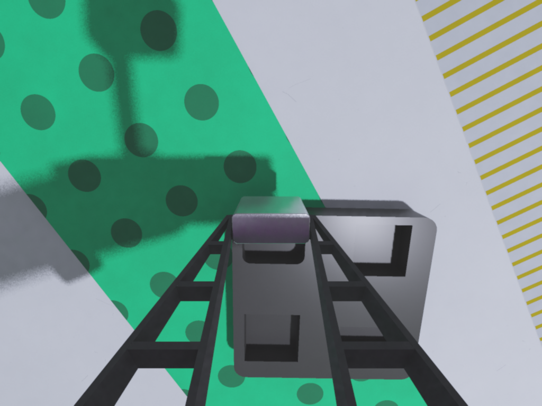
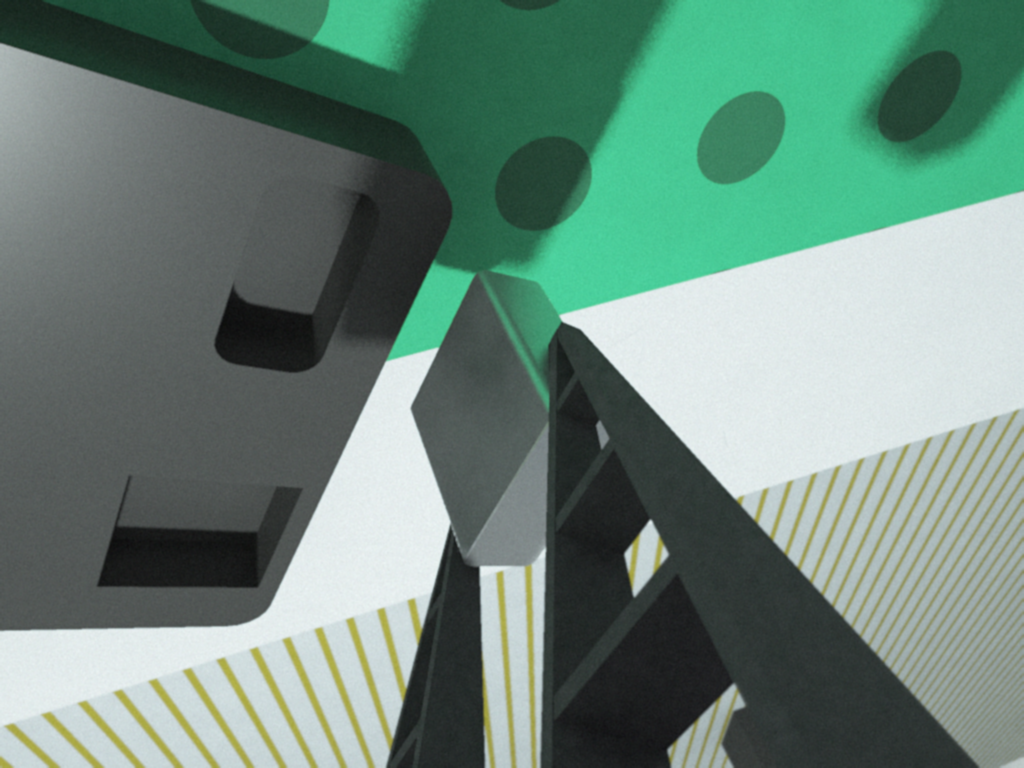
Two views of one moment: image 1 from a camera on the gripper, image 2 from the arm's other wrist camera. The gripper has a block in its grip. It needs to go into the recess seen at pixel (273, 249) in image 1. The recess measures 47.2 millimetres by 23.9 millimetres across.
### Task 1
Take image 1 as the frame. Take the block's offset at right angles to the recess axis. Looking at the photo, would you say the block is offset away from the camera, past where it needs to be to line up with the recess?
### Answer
No

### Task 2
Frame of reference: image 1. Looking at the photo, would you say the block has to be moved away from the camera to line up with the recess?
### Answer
Yes

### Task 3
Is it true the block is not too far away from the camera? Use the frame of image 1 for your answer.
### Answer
Yes

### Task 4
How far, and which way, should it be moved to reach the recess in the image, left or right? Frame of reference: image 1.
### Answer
1 mm right
